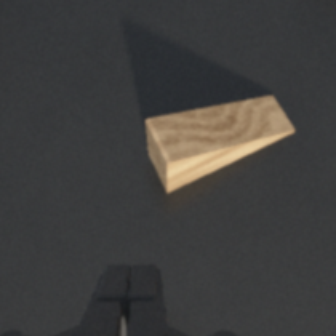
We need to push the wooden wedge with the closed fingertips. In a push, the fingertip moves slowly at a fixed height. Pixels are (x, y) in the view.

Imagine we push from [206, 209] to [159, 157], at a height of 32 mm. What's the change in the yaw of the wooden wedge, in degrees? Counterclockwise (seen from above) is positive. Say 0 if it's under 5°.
-21
